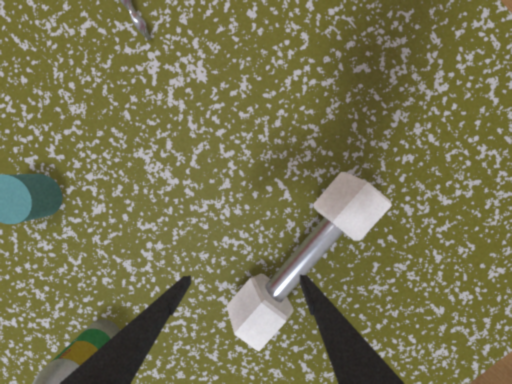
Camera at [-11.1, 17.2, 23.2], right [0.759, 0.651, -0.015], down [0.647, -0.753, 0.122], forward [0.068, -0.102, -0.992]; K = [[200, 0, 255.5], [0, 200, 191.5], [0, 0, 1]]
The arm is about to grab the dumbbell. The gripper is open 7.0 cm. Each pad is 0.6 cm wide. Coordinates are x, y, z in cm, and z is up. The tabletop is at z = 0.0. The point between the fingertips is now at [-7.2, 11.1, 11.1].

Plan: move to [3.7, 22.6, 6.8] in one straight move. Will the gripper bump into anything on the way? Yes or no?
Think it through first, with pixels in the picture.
Path of the gripper's tip: [245, 278] to [434, 233]
Height above the table: 11.1 cm to 6.8 cm
Nothing is in the way.
Answer: No

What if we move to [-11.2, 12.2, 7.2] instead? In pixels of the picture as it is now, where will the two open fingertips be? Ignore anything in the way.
[177, 213] and [262, 212]

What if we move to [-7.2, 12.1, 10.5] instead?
[203, 263] and [307, 262]

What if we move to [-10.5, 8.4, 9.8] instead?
[137, 266] and [234, 265]

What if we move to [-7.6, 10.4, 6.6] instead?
[199, 254] and [279, 253]
